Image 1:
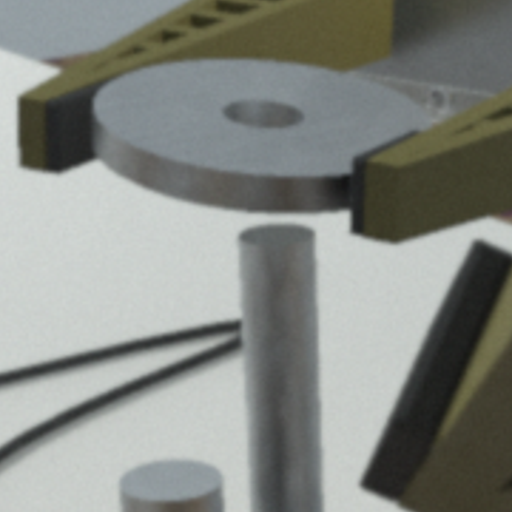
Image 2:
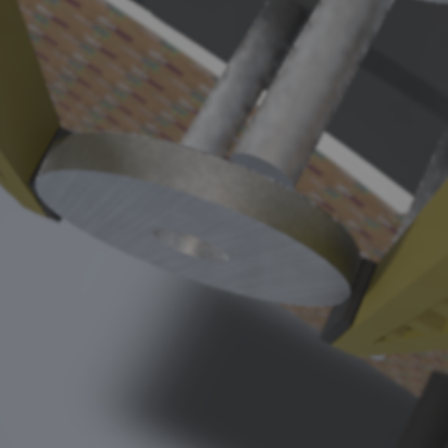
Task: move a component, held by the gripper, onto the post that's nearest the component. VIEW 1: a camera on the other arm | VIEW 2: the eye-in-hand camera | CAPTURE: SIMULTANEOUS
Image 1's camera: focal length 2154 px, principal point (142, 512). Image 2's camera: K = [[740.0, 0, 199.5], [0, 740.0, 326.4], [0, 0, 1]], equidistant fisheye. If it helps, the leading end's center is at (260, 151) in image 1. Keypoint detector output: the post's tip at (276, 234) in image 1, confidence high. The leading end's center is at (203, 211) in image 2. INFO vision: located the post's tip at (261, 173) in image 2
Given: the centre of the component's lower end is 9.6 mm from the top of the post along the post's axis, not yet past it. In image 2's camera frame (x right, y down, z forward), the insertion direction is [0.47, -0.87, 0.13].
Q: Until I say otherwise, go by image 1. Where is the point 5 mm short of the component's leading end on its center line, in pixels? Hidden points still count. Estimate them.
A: (263, 113)
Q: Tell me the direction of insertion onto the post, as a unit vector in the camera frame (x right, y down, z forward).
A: [0.06, 0.91, 0.41]
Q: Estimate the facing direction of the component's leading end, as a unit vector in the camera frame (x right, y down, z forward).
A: [-0.06, 0.87, 0.50]
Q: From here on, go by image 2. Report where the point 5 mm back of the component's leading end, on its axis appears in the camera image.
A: (190, 245)
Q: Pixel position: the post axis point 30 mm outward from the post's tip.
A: (156, 364)
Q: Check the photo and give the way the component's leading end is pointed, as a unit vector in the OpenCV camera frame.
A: [0.33, -0.93, 0.13]
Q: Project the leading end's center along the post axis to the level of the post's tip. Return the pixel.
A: (236, 151)
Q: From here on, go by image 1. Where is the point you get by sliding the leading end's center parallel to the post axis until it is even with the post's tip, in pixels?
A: (263, 224)
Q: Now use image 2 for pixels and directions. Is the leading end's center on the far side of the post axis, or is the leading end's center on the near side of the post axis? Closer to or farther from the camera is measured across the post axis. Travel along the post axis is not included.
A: near side
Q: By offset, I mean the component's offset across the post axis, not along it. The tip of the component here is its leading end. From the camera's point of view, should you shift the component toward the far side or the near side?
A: The far side
